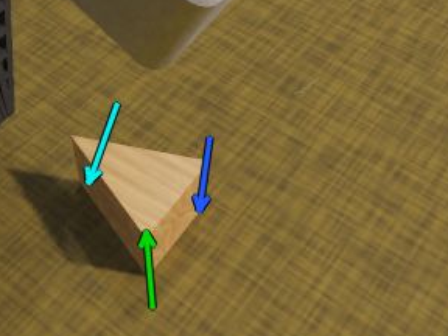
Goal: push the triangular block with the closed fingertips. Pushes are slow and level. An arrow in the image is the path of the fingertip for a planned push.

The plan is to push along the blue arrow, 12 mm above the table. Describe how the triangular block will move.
It slides, and turns clockwise by about 40° (seen from above).

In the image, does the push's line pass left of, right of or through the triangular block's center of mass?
Right of it

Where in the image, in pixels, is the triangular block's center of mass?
(142, 199)
